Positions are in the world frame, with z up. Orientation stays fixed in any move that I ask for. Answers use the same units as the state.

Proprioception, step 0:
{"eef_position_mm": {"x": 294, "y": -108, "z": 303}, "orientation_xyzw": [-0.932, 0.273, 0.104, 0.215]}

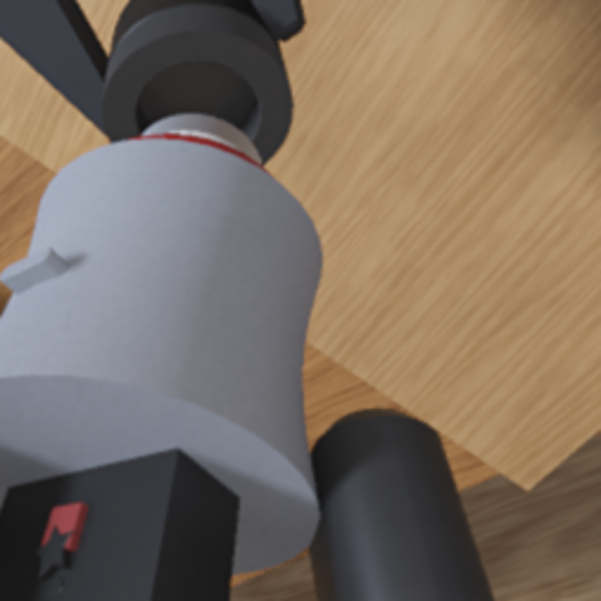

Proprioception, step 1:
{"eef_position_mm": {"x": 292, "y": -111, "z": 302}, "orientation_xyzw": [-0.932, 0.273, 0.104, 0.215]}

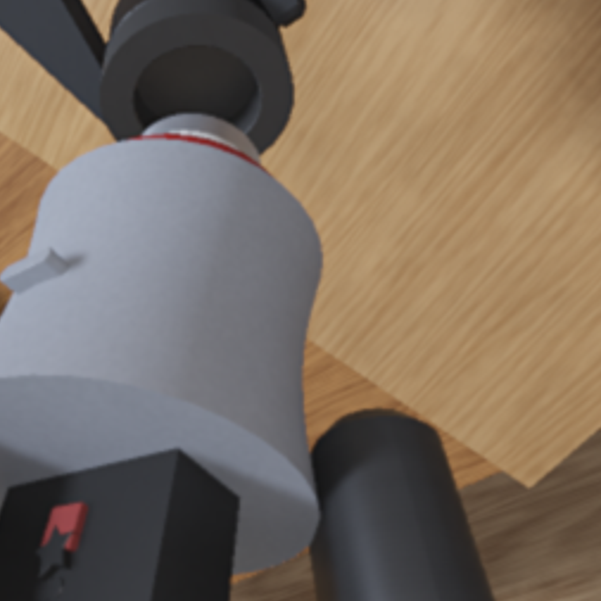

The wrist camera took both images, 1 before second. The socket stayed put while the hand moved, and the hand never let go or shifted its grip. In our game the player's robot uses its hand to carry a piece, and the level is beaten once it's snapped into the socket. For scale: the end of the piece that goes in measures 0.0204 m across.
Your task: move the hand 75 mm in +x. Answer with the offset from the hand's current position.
{"x": 75, "y": 0, "z": 0}

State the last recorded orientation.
[-0.932, 0.273, 0.104, 0.215]
